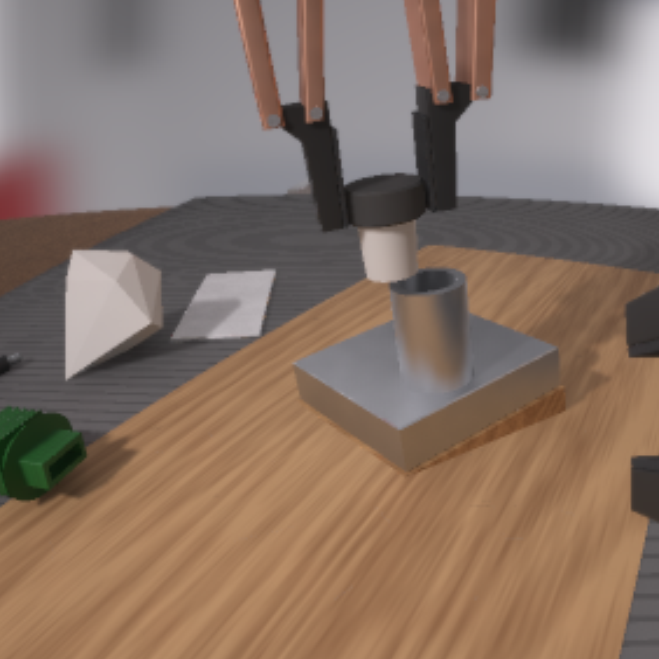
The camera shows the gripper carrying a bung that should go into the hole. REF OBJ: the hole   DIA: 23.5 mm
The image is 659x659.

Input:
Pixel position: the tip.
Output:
[392, 272]

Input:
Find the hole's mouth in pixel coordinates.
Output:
[427, 280]

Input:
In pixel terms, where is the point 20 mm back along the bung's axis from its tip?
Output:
[386, 225]

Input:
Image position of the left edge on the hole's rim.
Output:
[398, 284]

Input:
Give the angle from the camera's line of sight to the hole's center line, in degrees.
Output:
69.3

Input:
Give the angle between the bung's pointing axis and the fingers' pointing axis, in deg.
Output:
0.0

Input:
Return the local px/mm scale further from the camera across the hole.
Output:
0.9

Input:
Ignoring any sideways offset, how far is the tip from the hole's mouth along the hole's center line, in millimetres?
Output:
6 mm

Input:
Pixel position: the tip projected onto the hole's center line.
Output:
[426, 267]

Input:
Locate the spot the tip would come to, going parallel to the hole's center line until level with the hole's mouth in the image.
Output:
[394, 285]

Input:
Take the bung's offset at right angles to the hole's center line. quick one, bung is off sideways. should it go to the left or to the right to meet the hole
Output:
to the right

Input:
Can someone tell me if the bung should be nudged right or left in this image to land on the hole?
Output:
It should be nudged right.

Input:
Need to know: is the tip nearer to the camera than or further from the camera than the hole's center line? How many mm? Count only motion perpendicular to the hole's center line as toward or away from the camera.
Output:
Can't tell exactly from this view: somewhere between 4 mm nearer and 8 mm further. A closer look or another angle would help.
